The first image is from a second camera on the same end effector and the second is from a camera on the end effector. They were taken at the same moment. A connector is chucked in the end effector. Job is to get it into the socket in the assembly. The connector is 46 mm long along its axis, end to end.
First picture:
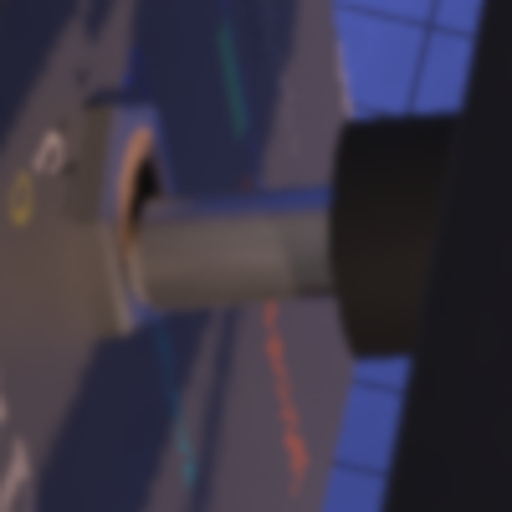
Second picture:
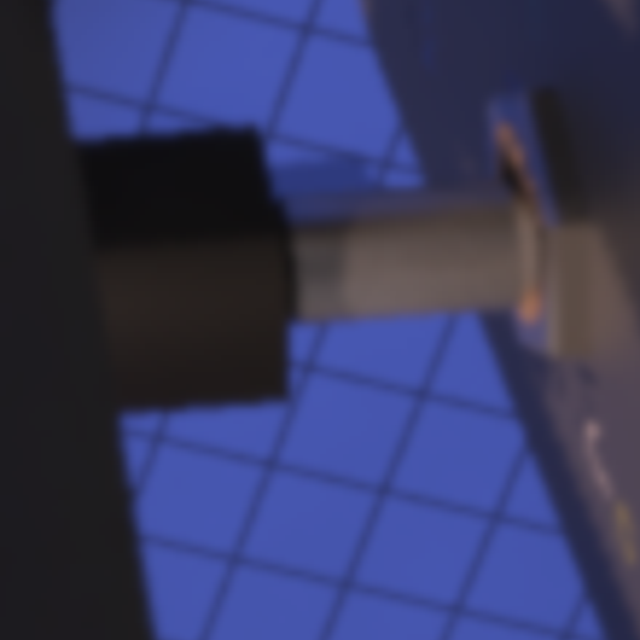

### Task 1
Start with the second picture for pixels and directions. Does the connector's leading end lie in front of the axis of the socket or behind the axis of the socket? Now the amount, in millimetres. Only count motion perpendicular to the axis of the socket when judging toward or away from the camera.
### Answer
2.6 mm in front
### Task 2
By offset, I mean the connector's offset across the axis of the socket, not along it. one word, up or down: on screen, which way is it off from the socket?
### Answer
down
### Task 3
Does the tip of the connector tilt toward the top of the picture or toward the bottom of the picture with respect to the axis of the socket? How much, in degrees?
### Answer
0°
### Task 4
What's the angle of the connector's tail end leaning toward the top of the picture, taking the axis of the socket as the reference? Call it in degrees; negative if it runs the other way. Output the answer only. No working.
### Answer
0
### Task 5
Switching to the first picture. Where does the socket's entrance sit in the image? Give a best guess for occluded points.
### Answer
(145, 215)
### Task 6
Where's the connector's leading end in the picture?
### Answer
(138, 256)
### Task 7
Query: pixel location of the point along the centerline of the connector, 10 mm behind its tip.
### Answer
(335, 240)
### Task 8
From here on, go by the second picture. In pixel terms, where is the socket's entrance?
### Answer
(517, 222)
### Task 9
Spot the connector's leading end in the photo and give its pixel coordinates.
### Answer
(528, 241)
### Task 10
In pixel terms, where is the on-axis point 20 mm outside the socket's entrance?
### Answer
(60, 257)
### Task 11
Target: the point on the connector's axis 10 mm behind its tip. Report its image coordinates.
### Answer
(293, 260)
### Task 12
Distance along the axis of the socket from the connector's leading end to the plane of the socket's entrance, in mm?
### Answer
0.2 mm
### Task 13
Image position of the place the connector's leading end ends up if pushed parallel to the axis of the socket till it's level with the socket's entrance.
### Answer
(531, 241)
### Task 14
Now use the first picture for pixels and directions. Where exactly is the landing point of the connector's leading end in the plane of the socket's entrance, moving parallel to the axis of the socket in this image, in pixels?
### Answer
(135, 256)
